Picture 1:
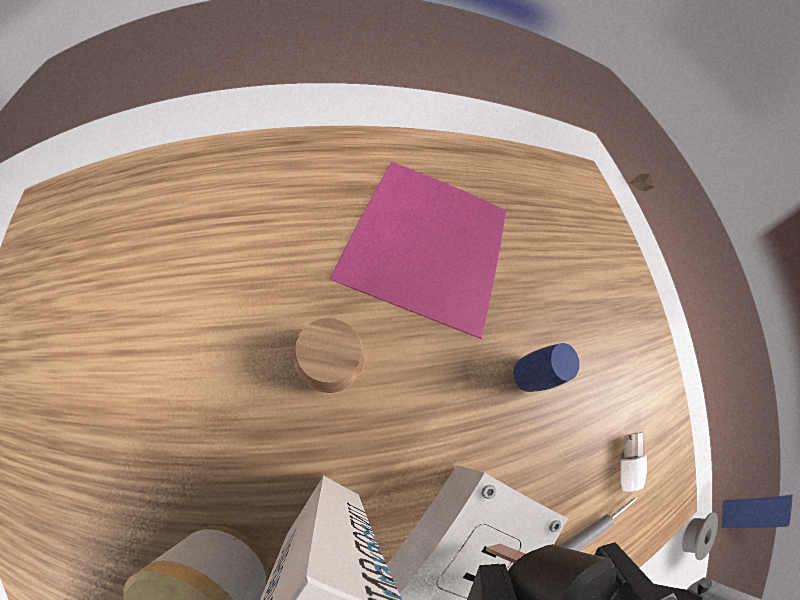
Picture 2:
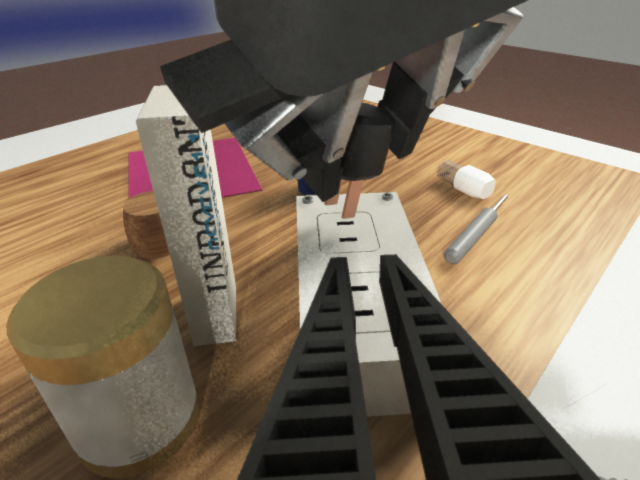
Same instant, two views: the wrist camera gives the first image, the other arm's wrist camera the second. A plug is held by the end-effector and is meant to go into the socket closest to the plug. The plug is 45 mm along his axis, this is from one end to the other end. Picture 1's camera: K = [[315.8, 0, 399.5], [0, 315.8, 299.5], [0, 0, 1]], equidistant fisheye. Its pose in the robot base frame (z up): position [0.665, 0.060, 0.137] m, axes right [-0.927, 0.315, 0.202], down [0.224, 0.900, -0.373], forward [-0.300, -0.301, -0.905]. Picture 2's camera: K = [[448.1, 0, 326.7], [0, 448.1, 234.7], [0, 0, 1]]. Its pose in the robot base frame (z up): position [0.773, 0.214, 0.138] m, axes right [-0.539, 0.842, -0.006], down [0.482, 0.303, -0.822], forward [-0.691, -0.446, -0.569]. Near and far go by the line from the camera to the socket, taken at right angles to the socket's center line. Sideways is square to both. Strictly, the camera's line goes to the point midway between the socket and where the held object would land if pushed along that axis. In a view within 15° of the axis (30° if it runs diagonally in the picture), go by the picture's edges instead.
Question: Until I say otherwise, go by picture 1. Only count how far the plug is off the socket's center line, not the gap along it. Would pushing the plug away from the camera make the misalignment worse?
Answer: No
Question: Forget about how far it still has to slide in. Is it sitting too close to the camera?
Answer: Yes
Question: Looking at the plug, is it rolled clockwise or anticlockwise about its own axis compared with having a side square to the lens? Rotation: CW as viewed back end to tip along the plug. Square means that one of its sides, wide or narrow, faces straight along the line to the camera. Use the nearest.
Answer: Anticlockwise
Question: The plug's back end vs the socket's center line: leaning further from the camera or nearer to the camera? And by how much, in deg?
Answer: Further, 10°
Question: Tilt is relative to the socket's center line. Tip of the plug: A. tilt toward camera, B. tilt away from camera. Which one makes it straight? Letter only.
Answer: B
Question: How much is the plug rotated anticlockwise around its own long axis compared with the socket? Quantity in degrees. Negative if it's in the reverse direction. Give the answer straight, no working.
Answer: 31
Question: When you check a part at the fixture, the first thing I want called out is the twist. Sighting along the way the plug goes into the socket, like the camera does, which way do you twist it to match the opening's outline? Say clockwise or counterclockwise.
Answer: clockwise
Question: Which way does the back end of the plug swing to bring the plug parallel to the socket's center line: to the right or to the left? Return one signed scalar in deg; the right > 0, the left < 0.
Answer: -7
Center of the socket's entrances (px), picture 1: (481, 565)
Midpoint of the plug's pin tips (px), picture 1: (490, 561)
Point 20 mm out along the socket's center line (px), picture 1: (506, 585)
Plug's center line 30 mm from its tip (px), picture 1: (553, 589)
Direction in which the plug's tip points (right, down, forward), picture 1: [-0.40, 0.31, 0.86]
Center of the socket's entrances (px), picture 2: (346, 231)
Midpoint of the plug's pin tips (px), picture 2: (339, 211)
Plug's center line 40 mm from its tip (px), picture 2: (358, 120)
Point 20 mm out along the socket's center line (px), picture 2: (347, 190)
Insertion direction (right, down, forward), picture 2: [0.01, 0.82, 0.57]
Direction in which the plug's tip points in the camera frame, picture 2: [-0.18, 0.86, 0.48]
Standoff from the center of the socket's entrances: 8.0 mm
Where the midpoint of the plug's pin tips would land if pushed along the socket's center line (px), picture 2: (338, 226)
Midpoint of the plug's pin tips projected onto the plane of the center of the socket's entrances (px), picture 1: (480, 554)
